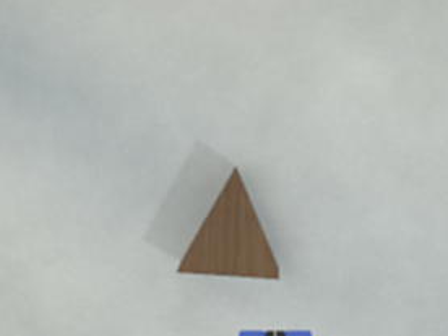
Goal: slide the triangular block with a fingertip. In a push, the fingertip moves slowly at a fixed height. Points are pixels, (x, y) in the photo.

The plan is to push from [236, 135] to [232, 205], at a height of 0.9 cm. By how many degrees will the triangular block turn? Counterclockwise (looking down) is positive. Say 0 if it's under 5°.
0
